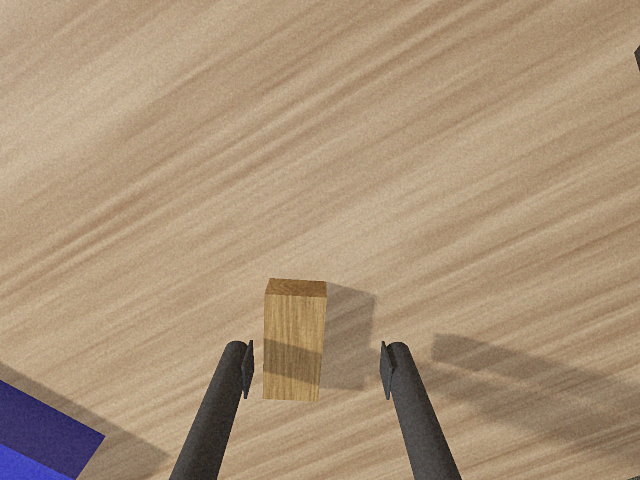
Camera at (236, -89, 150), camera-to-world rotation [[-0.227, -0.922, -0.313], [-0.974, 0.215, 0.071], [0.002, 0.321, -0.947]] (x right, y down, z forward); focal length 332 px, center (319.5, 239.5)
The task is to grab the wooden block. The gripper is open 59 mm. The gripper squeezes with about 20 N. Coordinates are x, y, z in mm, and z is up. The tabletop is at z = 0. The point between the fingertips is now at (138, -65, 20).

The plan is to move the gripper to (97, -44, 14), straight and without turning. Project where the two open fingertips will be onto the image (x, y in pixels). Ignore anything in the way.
(238, 418) and (350, 419)

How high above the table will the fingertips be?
14 mm

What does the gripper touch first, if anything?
Nothing

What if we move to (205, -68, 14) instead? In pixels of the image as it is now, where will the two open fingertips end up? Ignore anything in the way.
(215, 214) and (356, 216)

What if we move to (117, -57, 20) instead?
(248, 393) and (369, 394)

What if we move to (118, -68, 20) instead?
(270, 387) and (392, 388)

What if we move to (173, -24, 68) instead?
(59, 387) and (253, 389)

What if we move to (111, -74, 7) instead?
(289, 377) and (401, 378)
